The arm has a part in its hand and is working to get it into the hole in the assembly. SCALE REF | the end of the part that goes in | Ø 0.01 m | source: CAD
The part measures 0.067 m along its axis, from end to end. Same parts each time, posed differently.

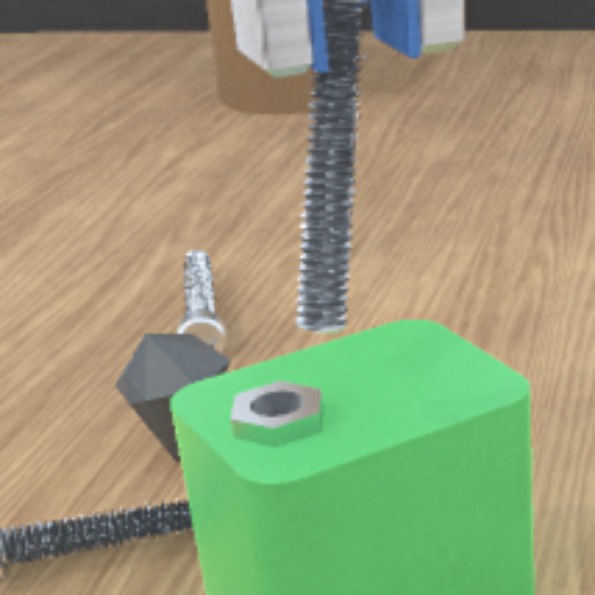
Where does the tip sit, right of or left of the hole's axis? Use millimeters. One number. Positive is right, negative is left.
10.3
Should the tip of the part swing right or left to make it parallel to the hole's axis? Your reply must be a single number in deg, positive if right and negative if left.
10.1
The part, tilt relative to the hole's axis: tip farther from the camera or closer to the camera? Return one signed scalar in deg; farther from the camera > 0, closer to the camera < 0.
-11.2
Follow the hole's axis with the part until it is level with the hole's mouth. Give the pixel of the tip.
(329, 402)

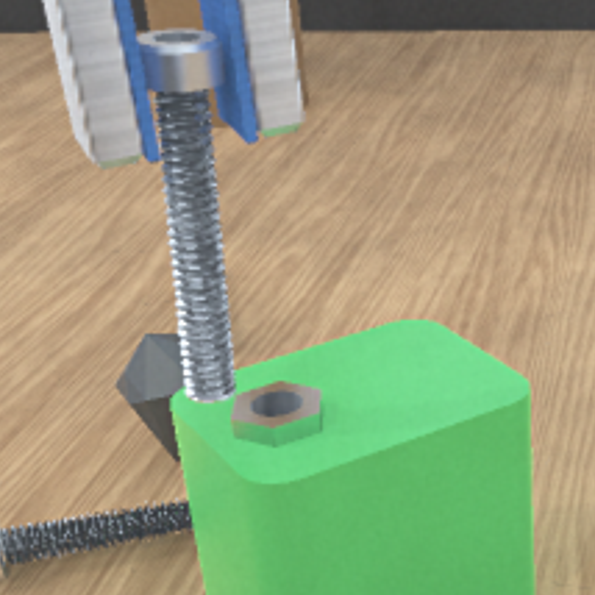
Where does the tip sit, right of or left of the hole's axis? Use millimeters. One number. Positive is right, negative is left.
-12.3
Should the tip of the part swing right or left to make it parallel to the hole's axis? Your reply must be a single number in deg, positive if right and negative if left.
3.4
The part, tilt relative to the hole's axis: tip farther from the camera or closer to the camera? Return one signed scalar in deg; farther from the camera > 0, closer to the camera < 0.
-0.8
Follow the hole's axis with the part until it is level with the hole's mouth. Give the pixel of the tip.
(214, 413)
